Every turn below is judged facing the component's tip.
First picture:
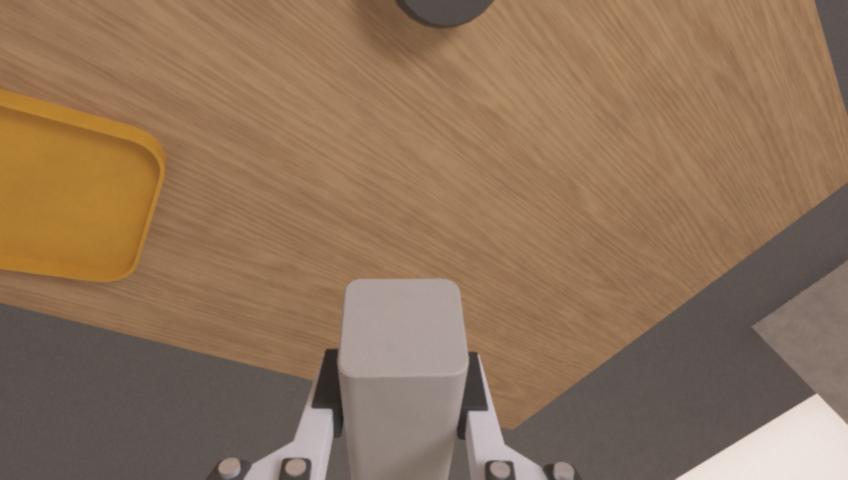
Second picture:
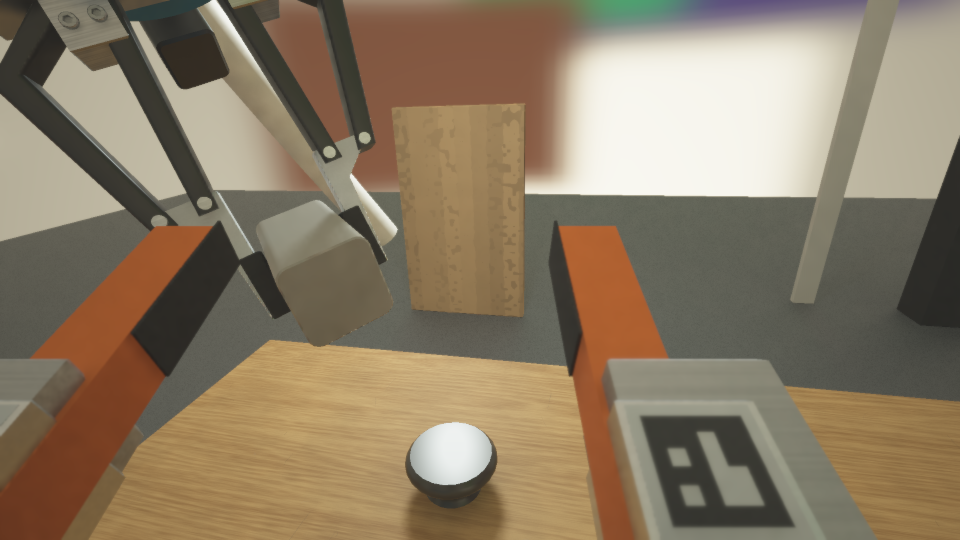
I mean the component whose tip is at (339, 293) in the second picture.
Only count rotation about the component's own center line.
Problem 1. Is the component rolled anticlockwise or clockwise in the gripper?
Clockwise
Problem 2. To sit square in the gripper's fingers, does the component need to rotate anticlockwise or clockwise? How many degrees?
2 degrees anticlockwise
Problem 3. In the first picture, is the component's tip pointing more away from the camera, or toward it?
Away
